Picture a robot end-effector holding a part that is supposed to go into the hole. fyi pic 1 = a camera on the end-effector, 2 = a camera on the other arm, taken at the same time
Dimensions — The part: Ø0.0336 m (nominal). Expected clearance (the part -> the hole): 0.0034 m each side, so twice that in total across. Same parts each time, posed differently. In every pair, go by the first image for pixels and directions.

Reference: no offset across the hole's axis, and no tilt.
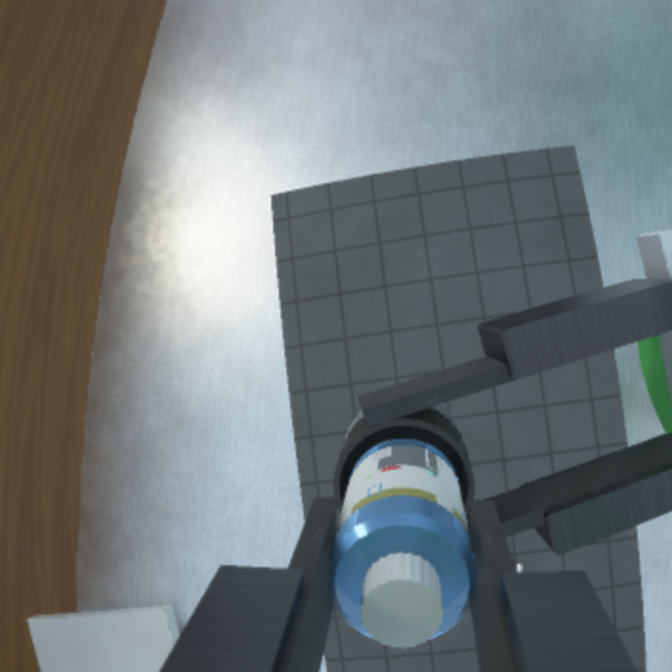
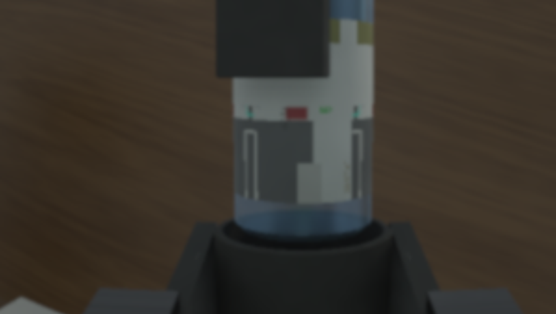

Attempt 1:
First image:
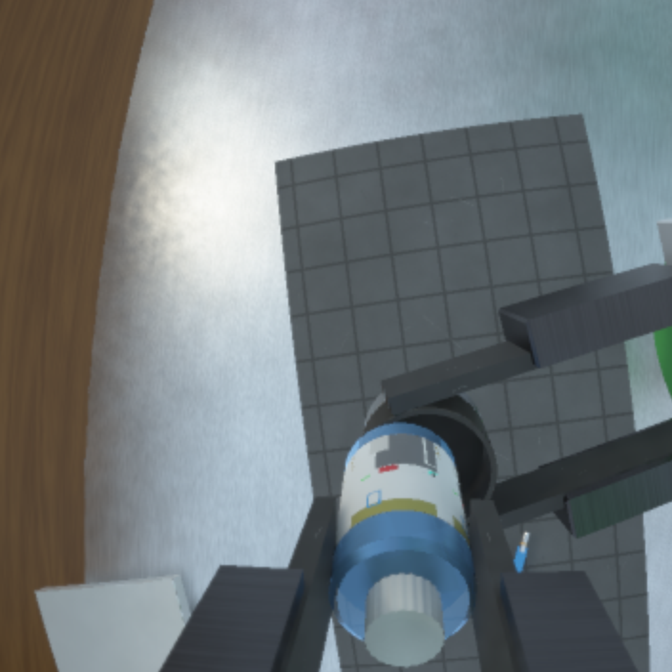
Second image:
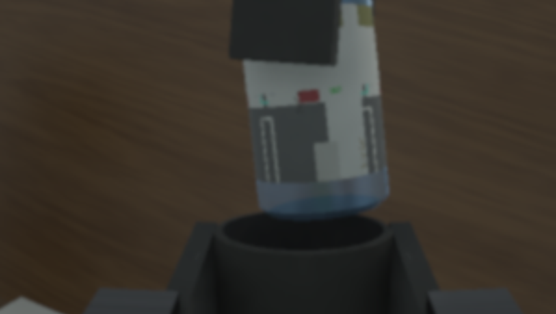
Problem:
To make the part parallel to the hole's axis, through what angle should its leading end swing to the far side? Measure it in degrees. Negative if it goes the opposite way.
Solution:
6
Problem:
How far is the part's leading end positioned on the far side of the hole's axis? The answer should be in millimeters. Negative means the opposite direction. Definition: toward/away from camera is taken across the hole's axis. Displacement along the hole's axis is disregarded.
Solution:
-3.8
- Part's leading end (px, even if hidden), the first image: [400, 470]

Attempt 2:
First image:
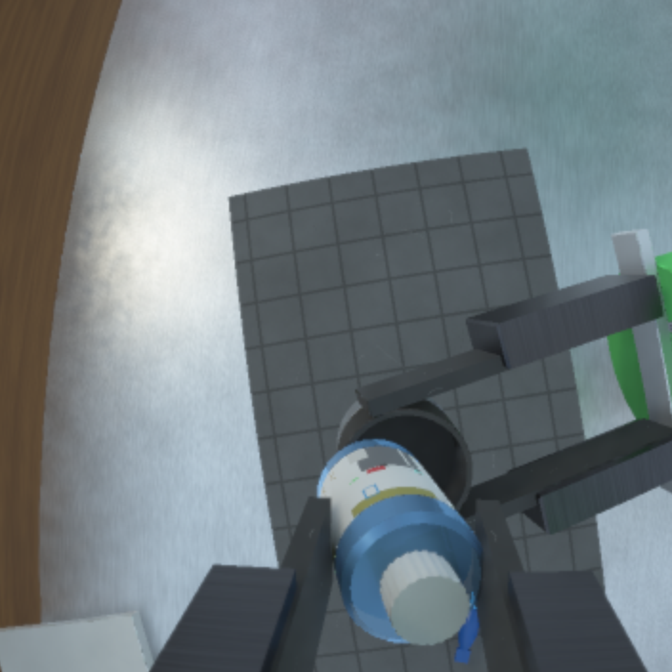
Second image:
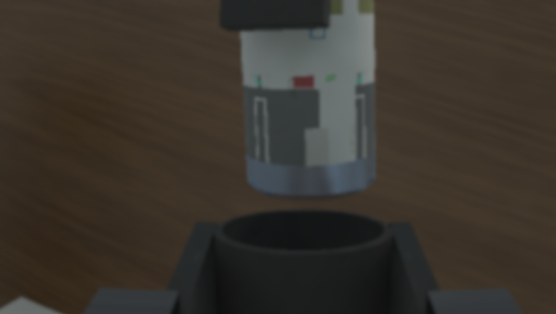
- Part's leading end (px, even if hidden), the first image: [371, 490]

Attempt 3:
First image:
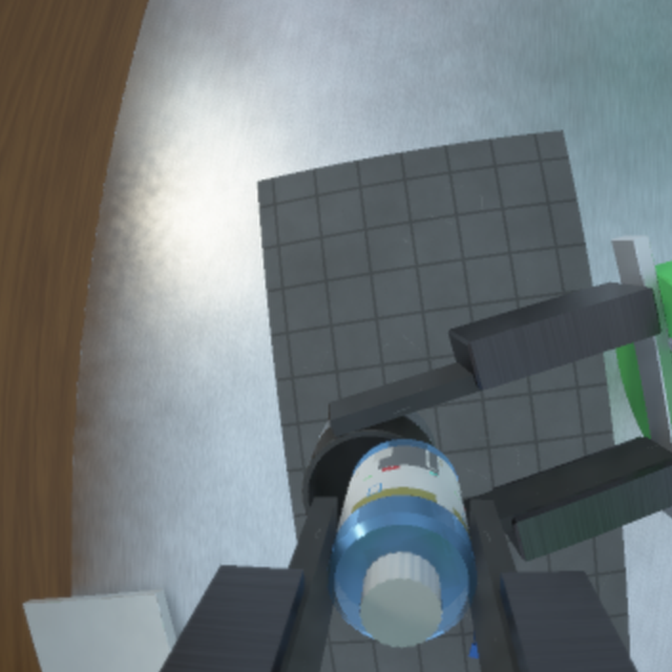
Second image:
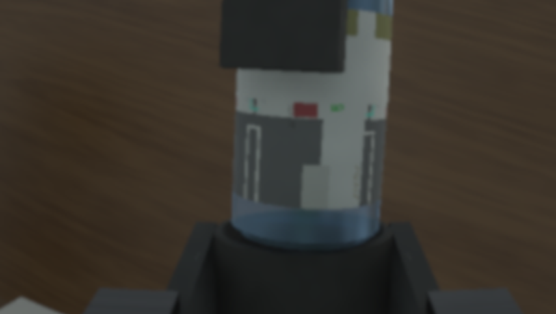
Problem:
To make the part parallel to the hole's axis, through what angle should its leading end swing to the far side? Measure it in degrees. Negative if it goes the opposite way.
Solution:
-3
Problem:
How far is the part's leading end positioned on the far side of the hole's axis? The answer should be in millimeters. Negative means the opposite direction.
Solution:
-4.2
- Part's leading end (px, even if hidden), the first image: [404, 489]

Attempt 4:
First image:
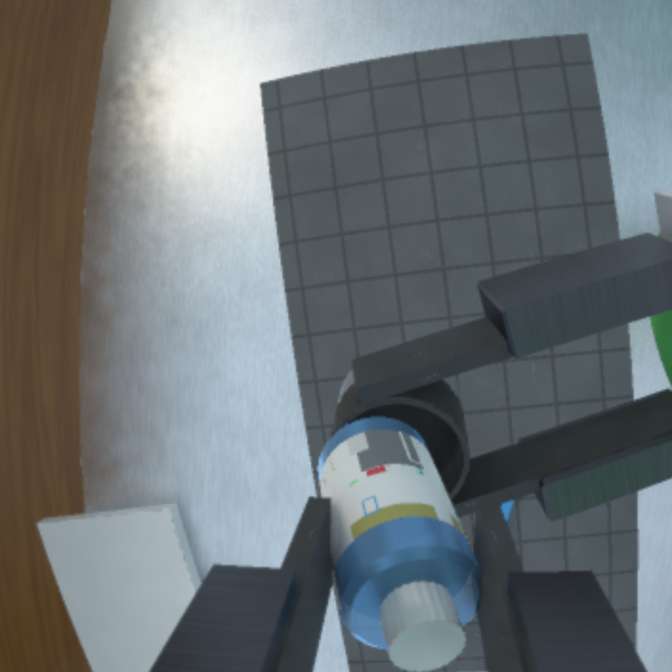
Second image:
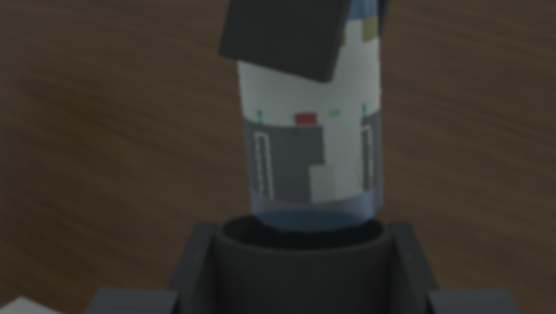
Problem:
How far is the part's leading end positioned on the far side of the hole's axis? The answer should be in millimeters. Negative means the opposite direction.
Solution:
-1.2
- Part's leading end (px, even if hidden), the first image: [372, 462]
